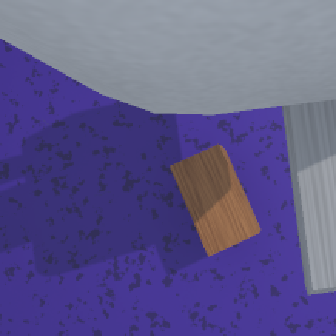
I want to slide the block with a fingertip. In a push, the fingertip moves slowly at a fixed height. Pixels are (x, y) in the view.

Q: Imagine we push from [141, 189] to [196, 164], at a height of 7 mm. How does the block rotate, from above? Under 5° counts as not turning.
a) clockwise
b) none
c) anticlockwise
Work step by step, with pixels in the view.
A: In the view, it goes mostly right.
The center of mass is at [217, 199].
The push's line passes above the center of mass.
Pushing right, above the center of mass, turns it clockwise.
Answer: a
